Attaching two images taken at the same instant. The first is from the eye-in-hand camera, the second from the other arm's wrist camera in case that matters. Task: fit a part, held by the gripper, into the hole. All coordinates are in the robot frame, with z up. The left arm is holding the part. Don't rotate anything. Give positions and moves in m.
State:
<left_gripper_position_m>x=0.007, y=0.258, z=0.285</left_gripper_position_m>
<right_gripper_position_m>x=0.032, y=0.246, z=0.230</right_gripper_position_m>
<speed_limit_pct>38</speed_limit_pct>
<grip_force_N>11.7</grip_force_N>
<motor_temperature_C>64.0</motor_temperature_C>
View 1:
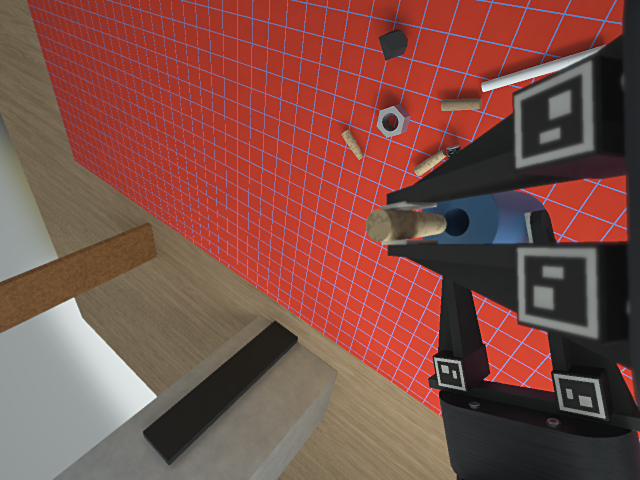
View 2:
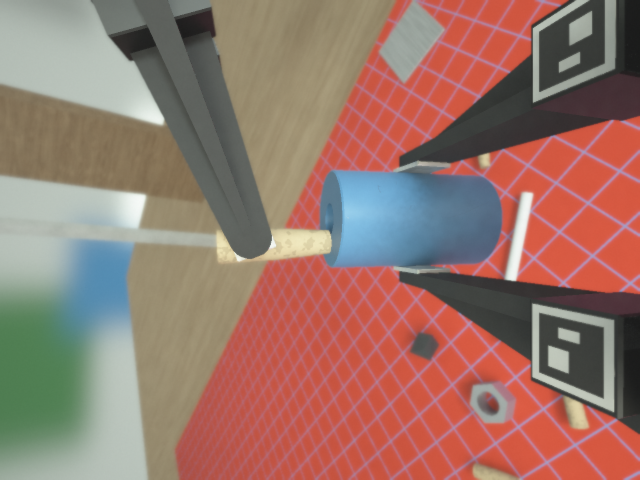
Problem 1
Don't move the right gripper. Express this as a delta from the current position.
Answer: x=0.000, y=0.000, z=0.000
